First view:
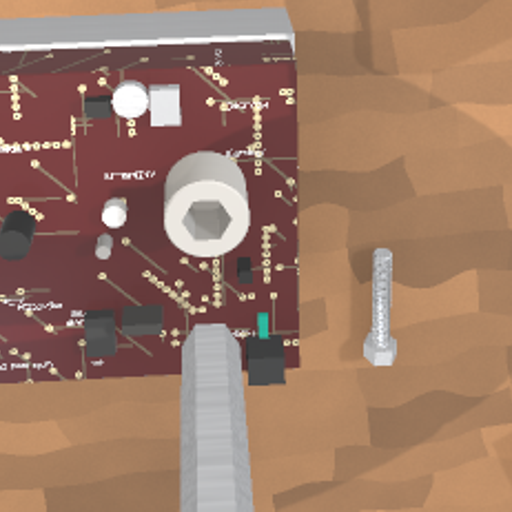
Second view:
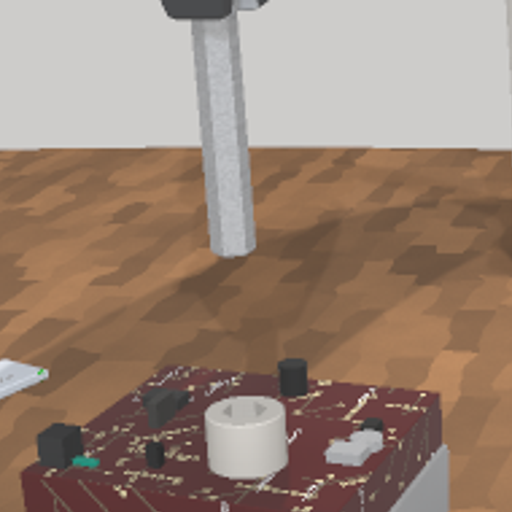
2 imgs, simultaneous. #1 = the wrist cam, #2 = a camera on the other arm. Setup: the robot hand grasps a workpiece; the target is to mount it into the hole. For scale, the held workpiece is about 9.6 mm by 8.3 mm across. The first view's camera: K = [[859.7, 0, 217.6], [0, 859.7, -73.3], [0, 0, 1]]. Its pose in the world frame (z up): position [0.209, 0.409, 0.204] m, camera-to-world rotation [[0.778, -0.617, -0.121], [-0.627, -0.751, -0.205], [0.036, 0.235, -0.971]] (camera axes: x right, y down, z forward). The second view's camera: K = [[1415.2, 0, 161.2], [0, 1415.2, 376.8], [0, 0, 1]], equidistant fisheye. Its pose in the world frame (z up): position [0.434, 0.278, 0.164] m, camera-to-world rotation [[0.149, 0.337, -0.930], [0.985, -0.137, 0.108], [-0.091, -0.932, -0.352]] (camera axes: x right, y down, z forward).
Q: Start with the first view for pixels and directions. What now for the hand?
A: It's lined up and straight, so slide it straight in.
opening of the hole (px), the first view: (206, 220)
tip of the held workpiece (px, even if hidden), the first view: (210, 343)
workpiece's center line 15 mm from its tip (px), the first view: (213, 414)
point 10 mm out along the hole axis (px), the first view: (208, 249)
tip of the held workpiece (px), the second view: (233, 252)
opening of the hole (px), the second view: (244, 410)
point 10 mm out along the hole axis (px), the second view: (241, 367)
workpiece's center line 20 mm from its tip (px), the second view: (226, 160)
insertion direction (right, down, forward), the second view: [0.09, 0.93, 0.35]
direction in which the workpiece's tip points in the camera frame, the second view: [0.09, 0.93, 0.35]
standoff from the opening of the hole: 36 mm
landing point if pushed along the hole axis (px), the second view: (245, 409)
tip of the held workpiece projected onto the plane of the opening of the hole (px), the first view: (205, 219)
